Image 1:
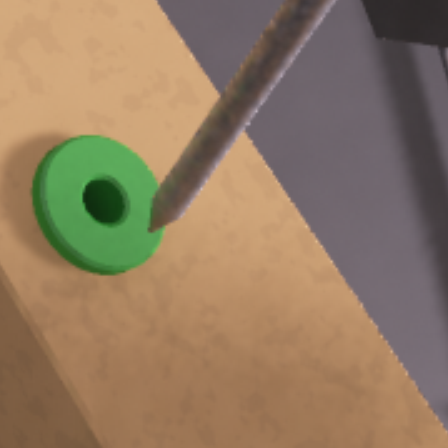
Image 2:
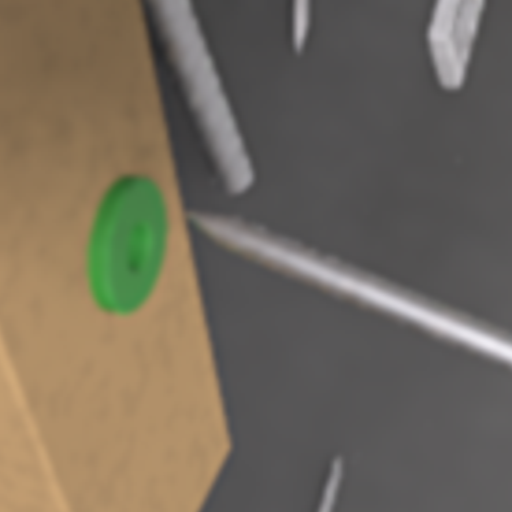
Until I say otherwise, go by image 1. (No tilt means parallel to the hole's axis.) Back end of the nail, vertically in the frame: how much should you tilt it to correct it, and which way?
17.7°, down

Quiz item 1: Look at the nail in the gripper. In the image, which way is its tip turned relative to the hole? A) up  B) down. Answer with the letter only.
B

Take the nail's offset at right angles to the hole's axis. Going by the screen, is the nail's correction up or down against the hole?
The correction is up on the screen.

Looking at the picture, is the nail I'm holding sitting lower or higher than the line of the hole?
lower
